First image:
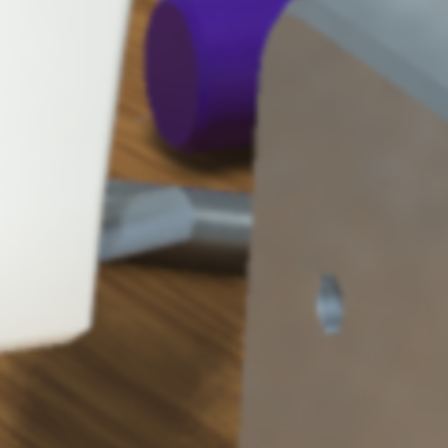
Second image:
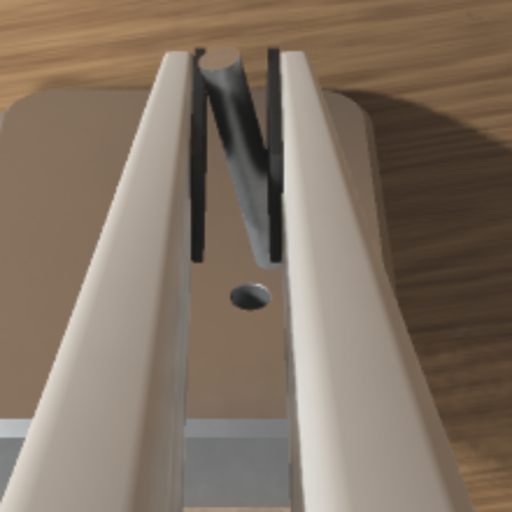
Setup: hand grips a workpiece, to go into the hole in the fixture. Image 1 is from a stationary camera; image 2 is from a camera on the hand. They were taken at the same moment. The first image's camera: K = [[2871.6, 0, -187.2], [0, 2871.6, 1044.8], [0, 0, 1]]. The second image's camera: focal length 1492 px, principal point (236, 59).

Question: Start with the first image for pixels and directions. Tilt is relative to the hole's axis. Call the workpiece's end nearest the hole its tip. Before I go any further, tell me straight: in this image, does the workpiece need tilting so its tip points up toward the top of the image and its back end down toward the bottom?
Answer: No
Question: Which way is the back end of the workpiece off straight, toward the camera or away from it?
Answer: Toward the camera, by 12°.
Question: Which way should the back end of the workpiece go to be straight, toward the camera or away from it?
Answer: Away from the camera, by 12°.
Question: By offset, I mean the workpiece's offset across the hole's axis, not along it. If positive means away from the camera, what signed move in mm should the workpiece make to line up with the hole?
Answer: +1.1 mm
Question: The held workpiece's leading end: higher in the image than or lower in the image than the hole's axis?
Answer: Higher
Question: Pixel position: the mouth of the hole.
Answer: (329, 303)
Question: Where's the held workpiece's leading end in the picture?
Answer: (177, 214)
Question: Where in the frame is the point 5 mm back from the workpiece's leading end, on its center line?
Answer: (133, 224)
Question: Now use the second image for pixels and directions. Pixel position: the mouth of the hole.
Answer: (250, 296)
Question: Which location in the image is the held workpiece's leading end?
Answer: (274, 256)
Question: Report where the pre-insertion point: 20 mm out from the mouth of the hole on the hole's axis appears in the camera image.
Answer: (250, 180)
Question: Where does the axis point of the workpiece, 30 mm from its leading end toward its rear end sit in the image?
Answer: (221, 65)
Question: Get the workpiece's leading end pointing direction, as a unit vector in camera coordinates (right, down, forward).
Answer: [0.23, 0.83, 0.50]
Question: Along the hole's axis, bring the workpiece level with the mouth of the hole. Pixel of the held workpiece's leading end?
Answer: (273, 343)
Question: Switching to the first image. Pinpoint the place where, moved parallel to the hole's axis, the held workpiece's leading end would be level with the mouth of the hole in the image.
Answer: (323, 193)
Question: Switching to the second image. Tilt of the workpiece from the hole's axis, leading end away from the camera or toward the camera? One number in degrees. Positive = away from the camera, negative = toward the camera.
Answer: 1
